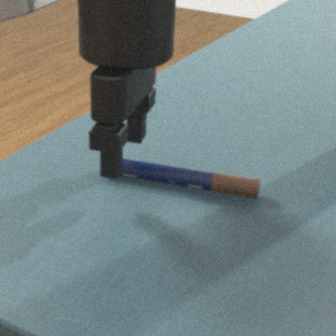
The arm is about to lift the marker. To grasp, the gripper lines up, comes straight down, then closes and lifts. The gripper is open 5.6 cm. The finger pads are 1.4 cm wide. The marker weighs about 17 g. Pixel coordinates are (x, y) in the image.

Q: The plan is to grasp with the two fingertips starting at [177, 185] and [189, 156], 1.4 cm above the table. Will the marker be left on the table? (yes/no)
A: yes
